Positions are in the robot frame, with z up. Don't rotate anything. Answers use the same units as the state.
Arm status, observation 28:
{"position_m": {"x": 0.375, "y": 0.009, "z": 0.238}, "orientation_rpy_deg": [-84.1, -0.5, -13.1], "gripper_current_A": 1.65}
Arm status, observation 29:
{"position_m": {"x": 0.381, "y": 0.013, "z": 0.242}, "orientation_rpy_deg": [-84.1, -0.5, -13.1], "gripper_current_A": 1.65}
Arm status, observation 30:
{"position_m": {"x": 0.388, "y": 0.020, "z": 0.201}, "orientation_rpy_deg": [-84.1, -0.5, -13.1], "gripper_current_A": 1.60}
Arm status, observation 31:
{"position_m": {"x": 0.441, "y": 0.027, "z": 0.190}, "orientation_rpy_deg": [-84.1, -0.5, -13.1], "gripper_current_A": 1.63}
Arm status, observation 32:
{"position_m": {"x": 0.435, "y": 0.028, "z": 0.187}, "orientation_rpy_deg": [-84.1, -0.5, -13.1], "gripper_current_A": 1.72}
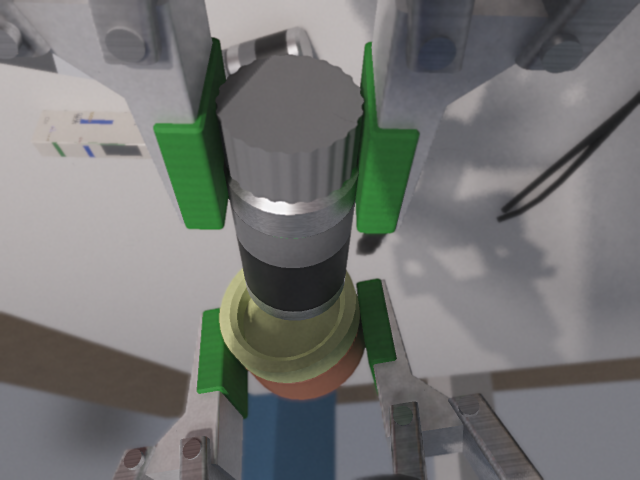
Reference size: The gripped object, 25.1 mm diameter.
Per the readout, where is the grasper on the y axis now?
0.028 m

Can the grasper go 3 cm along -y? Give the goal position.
{"x": 0.435, "y": -0.002, "z": 0.187}
